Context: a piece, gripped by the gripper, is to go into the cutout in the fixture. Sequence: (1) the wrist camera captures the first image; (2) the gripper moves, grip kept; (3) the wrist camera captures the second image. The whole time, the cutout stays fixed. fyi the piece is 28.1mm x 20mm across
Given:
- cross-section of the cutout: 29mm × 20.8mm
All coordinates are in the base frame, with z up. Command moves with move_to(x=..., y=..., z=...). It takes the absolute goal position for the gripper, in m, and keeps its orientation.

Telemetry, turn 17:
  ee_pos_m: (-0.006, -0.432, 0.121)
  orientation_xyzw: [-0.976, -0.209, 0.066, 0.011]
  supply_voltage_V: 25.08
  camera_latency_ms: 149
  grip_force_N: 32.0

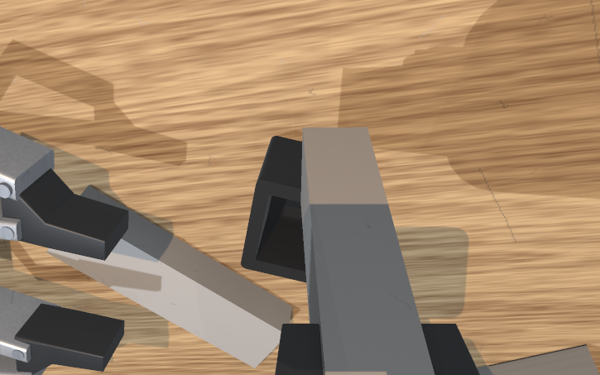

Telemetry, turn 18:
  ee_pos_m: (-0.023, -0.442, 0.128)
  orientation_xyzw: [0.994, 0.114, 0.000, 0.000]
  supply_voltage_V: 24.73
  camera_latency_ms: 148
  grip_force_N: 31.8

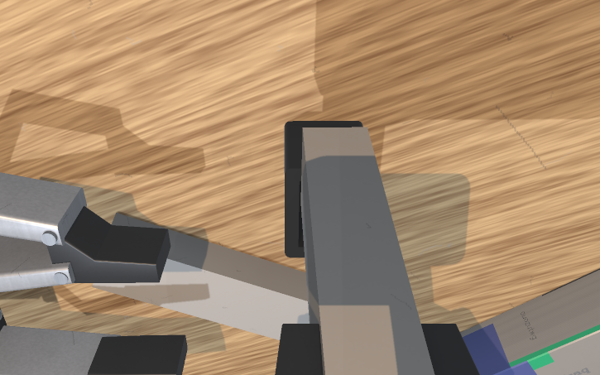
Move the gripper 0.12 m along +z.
move_to(x=-0.023, y=-0.442, z=0.248)
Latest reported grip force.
31.8 N
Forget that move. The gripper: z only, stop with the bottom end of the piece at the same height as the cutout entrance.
move_to(x=-0.023, y=-0.442, z=0.118)
